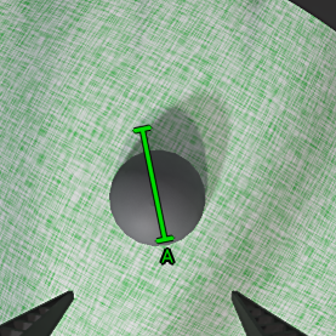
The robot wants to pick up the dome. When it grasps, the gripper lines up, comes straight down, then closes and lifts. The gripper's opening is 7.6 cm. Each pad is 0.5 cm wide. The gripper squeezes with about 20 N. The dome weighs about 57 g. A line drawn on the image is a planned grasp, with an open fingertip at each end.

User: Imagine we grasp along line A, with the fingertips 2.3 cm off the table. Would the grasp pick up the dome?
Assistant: No
